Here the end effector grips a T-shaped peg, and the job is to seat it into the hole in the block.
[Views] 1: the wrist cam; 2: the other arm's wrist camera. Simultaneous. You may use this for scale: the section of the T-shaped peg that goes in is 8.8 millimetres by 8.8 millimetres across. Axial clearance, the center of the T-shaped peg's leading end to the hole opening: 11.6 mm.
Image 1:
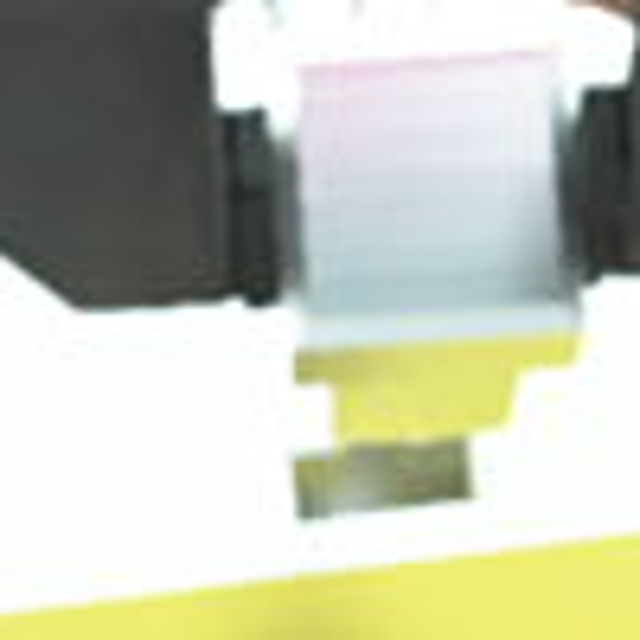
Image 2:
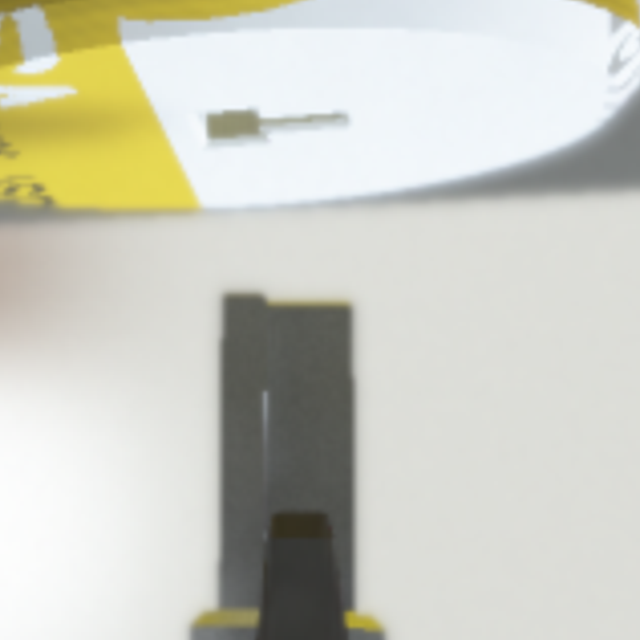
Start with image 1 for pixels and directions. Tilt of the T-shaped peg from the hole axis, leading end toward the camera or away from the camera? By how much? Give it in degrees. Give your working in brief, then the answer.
If it were straight, the T-shaped peg would be seen about 17° from end-on
It's seen about 13° from end-on
Its tail end leans 17 - 13 = 4° toward the camera, so its leading end points away from the camera
=> Away, 4°
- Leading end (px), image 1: (413, 350)
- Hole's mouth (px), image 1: (374, 424)
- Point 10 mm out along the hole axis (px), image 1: (374, 368)
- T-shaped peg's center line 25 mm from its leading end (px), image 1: (425, 218)
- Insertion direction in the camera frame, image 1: [0.04, 0.32, 0.95]
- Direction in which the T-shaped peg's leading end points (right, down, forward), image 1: [0.04, 0.25, 0.97]
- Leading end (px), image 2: (288, 301)
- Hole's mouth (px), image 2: (271, 125)
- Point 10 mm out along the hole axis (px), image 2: (282, 272)
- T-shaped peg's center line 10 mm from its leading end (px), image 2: (287, 453)
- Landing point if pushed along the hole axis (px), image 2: (275, 132)
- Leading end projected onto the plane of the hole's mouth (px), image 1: (410, 417)
